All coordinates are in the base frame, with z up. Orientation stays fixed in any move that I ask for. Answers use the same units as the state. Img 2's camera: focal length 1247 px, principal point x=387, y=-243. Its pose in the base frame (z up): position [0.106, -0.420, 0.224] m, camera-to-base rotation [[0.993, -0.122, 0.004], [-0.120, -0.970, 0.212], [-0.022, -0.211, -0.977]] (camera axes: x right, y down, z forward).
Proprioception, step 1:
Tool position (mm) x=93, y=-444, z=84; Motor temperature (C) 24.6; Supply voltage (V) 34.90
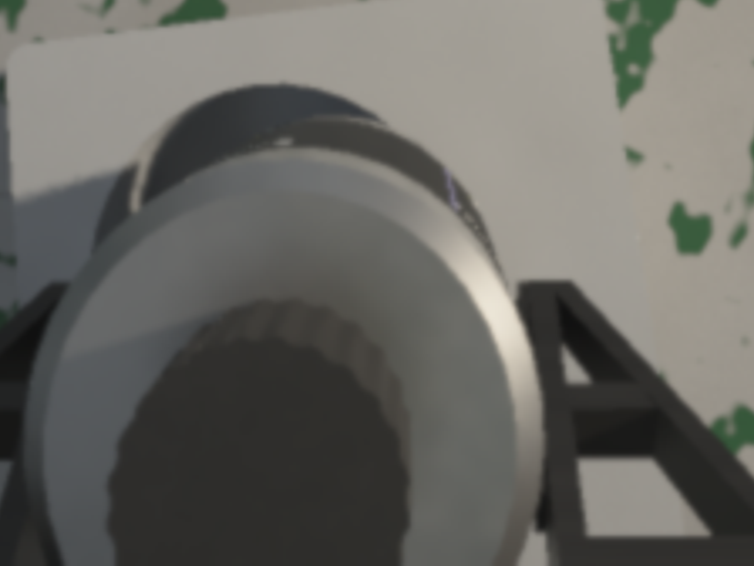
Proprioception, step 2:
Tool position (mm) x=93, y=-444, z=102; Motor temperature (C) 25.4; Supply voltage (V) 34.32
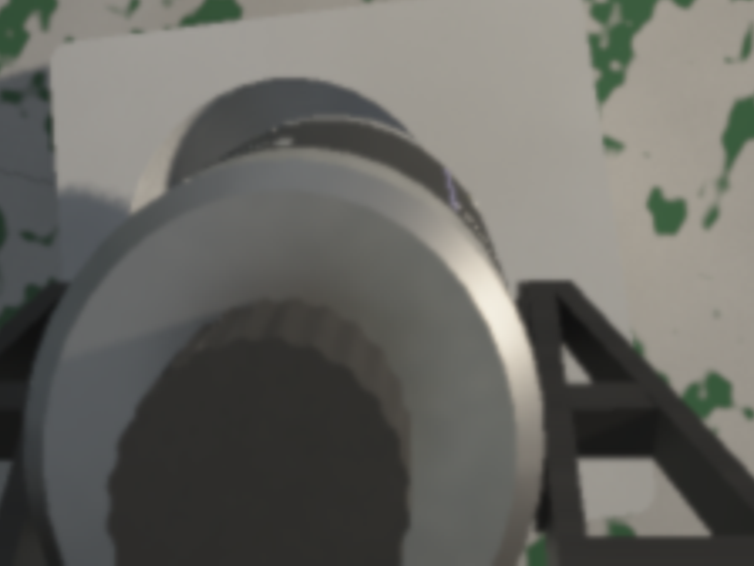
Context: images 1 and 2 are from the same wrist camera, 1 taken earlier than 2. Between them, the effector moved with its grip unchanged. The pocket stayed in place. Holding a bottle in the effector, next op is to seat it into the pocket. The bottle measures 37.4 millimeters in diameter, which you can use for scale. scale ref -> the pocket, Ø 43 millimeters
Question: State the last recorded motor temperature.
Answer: 25.4 C
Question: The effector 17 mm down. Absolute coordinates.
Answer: x=93, y=-444, z=85
